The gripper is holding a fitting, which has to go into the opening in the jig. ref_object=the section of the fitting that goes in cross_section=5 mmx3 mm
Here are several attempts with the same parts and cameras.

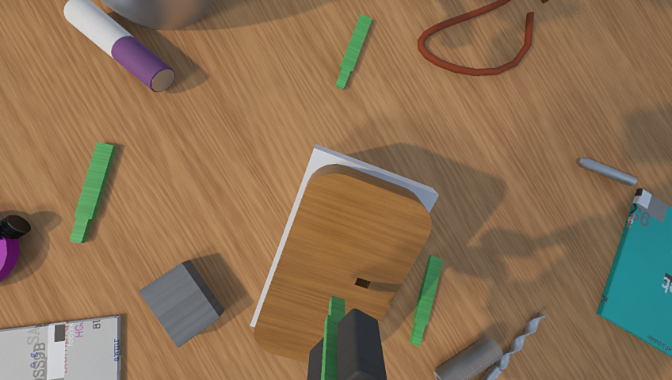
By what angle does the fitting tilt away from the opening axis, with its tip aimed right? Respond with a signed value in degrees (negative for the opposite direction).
0

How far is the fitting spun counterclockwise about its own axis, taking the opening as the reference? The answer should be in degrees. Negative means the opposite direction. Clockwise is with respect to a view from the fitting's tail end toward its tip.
1
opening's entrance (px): (362, 283)

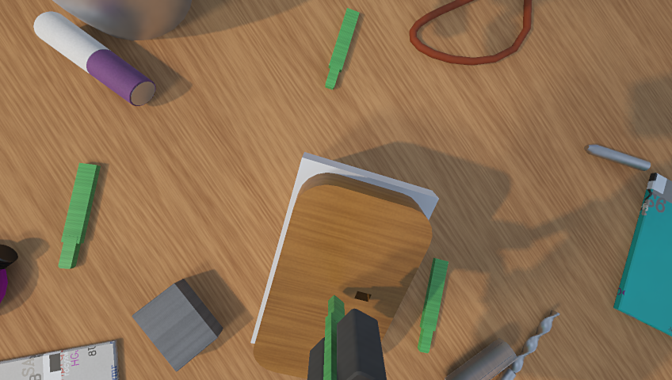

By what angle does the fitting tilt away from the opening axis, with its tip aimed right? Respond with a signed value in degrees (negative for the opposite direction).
-1

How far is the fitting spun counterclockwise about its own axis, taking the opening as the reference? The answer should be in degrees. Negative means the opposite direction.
-26
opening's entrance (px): (362, 296)

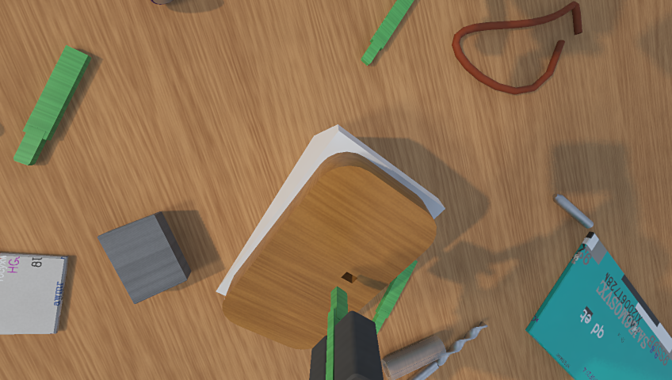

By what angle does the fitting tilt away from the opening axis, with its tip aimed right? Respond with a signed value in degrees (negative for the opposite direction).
1

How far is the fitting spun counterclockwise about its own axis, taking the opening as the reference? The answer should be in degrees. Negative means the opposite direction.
-4
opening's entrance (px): (349, 277)

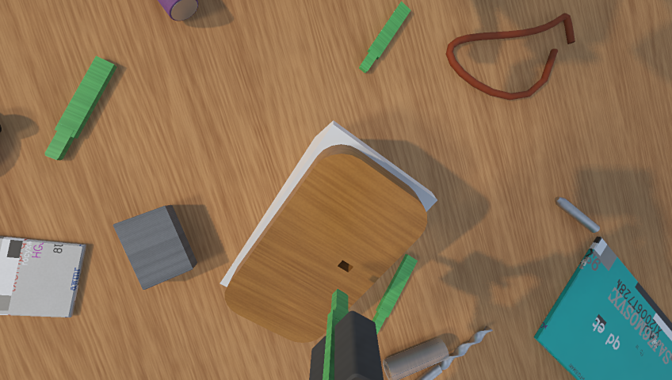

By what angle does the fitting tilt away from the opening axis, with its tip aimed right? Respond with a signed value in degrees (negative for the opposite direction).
1

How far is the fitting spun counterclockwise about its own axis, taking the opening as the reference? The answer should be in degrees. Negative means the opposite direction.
0
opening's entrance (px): (345, 266)

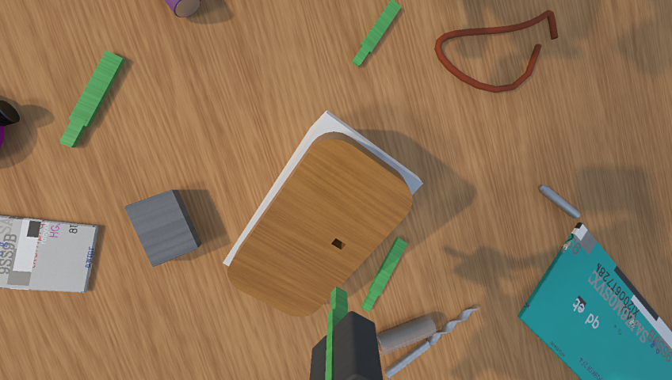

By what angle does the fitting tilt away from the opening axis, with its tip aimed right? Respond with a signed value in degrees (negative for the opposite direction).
0

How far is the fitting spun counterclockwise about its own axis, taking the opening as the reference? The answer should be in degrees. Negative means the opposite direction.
0
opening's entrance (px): (338, 244)

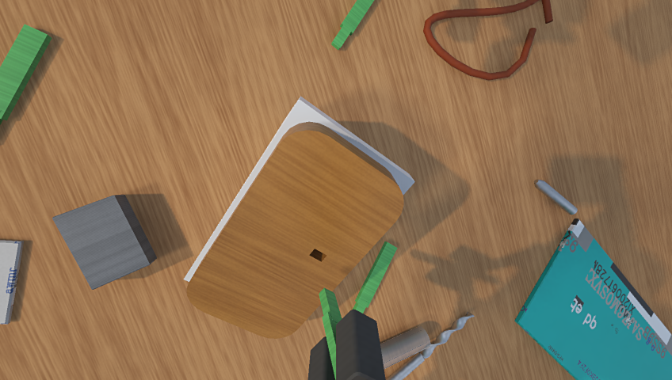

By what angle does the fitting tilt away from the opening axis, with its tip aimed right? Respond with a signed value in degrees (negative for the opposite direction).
-10

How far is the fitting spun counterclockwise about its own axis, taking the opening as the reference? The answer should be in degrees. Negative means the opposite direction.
-7
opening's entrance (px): (318, 255)

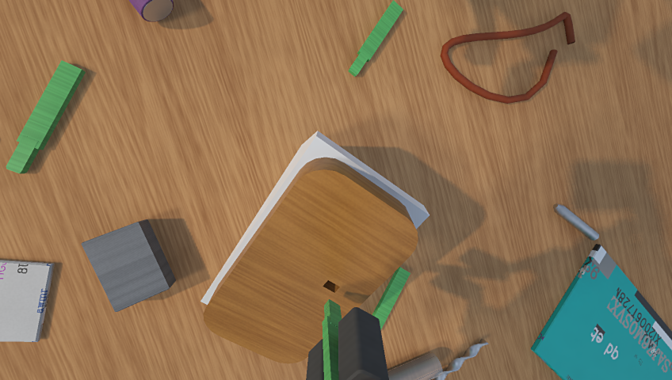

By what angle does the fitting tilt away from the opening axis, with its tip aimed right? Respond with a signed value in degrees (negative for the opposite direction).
-4

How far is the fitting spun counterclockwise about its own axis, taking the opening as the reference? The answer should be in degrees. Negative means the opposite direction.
0
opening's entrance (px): (331, 286)

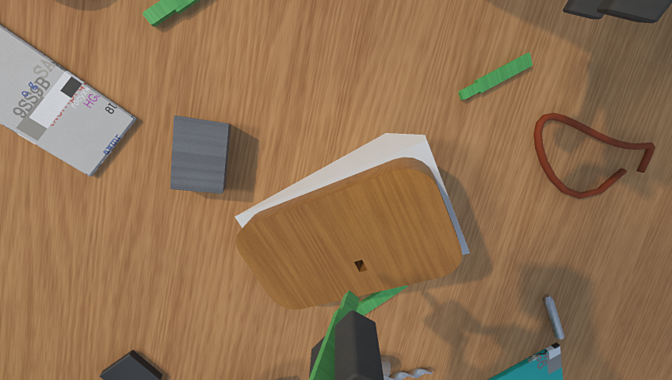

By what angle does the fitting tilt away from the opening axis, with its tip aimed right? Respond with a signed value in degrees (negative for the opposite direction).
4

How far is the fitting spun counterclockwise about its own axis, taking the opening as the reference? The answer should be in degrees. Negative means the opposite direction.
28
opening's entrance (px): (360, 266)
